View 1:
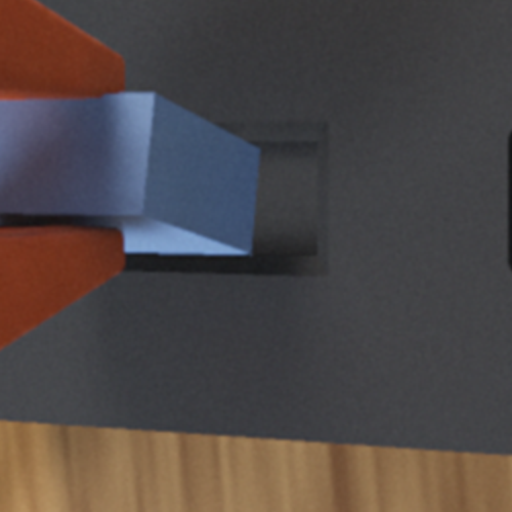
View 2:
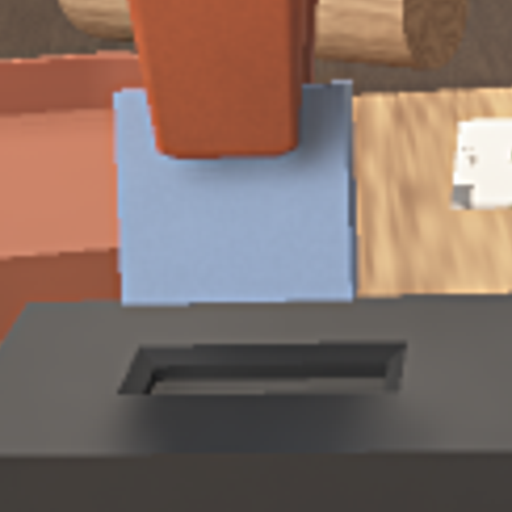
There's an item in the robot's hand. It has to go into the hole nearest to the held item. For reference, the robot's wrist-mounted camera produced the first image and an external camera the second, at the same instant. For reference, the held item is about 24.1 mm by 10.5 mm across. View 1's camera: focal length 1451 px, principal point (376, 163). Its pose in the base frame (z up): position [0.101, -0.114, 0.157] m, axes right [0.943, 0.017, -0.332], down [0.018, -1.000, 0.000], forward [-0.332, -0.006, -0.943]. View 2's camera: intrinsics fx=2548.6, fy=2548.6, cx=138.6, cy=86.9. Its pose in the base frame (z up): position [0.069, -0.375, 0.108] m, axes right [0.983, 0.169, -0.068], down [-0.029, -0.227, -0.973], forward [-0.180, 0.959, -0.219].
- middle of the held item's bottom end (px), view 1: (146, 200)
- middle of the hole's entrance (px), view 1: (198, 198)
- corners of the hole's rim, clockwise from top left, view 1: (92, 142), (311, 141), (311, 257), (92, 252)
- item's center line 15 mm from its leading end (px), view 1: (68, 170)
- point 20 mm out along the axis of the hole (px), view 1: (102, 202)
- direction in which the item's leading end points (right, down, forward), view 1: [0.33, 0.20, 0.92]
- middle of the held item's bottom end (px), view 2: (242, 297)
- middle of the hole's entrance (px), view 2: (264, 368)
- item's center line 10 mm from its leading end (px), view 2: (238, 202)
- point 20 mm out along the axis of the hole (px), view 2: (253, 187)
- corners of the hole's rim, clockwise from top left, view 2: (154, 351), (387, 347), (381, 385), (138, 388)
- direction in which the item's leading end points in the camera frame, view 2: [0.04, 1.00, 0.02]
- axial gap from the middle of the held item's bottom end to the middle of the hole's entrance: 8 mm
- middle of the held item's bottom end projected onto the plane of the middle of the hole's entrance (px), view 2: (246, 368)
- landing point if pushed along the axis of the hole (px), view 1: (182, 198)
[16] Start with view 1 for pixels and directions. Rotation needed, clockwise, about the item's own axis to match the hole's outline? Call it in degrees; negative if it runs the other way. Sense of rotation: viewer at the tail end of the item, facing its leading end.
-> 0
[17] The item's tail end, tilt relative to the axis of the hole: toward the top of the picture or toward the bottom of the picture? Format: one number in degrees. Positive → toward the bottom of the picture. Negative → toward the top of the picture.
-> -12
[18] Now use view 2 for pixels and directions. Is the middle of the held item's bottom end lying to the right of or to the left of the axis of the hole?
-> left
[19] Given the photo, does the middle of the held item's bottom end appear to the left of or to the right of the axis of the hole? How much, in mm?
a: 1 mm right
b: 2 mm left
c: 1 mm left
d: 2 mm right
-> b
